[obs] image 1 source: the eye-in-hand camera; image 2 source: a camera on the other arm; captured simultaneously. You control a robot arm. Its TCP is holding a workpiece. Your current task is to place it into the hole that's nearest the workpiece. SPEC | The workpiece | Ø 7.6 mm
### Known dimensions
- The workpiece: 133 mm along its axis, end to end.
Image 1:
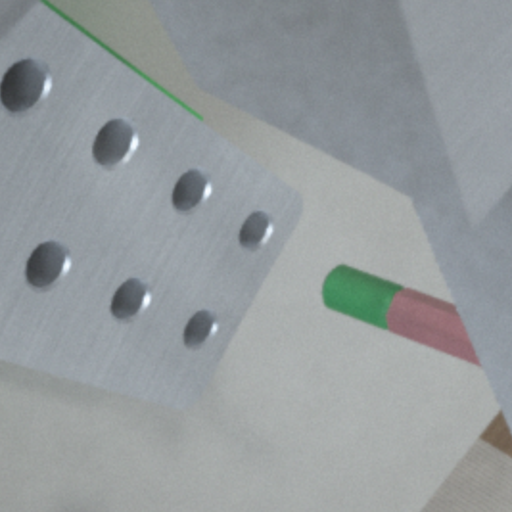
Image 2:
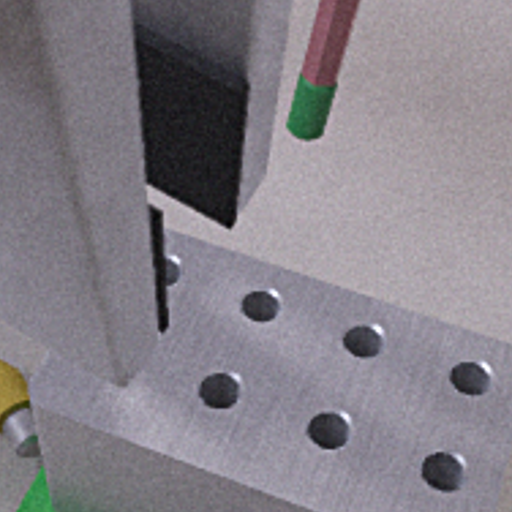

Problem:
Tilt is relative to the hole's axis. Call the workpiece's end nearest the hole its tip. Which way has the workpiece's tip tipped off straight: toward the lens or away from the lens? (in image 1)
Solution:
Toward the lens, by 4°.
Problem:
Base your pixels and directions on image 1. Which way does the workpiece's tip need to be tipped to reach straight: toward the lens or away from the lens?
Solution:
Away from the lens, by 4°.
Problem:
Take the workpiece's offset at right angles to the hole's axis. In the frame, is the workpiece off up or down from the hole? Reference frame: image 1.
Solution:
down
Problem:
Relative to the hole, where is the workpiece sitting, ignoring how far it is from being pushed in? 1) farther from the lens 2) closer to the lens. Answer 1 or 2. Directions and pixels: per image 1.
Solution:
1
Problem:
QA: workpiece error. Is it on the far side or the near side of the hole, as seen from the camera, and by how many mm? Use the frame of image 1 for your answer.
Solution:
Far side, 5.0 mm
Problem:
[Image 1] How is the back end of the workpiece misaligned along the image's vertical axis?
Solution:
Tilted up
